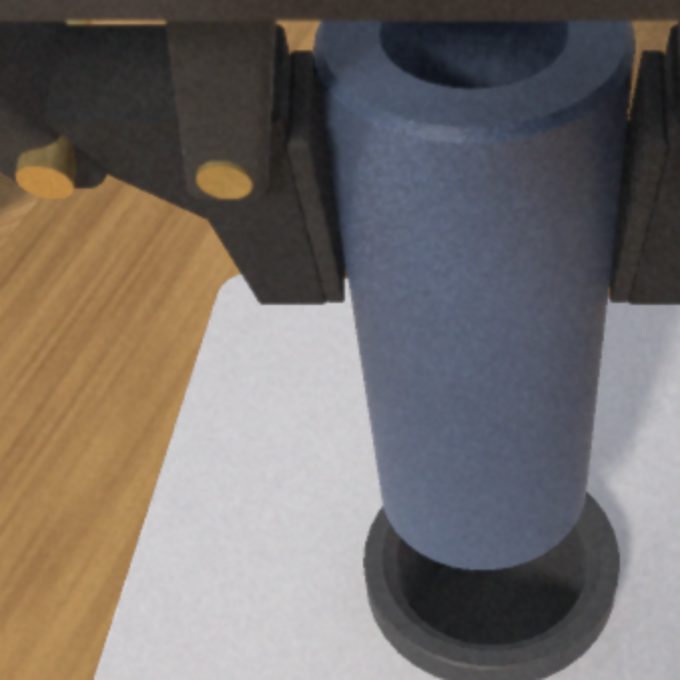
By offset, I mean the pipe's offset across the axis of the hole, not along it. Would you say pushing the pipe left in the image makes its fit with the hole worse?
Yes

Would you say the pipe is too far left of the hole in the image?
Yes
